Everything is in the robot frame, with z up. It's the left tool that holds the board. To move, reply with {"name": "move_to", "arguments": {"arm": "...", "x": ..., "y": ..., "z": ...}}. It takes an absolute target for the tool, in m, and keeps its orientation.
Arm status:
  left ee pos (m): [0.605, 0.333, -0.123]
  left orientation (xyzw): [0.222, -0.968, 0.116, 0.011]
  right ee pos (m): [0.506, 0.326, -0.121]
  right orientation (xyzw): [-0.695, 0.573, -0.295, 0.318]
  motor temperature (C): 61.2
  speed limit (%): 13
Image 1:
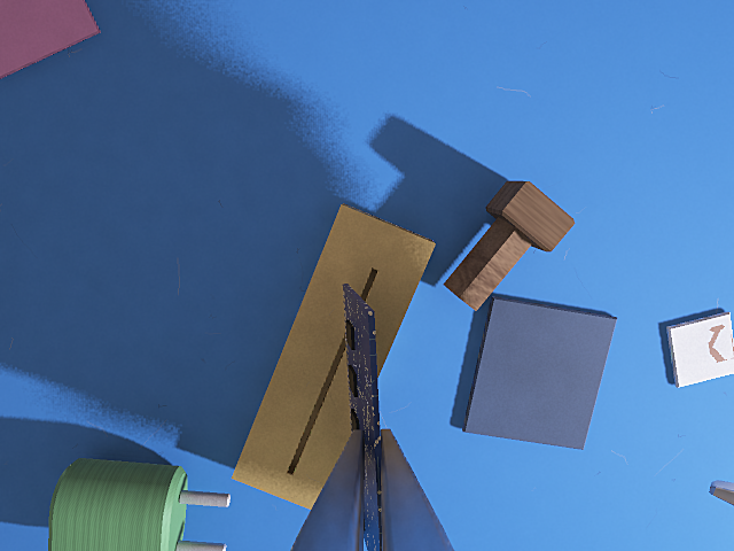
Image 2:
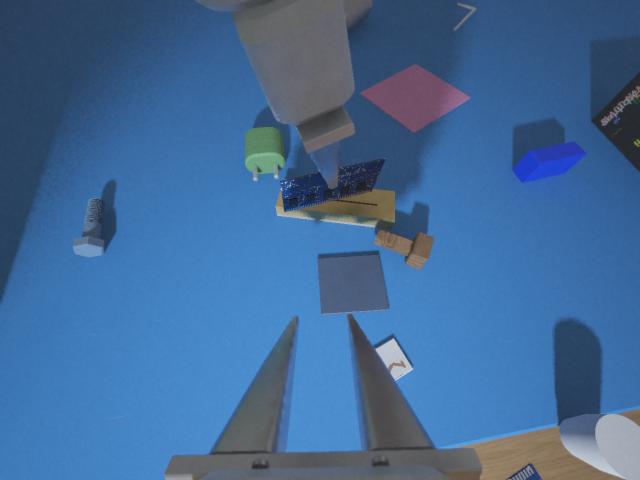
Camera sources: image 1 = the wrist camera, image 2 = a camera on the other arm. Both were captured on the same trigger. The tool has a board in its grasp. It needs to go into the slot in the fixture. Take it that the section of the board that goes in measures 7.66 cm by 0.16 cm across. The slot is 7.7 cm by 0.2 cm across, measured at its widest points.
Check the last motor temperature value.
61.2 C

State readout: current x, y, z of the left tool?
[0.605, 0.333, -0.123]
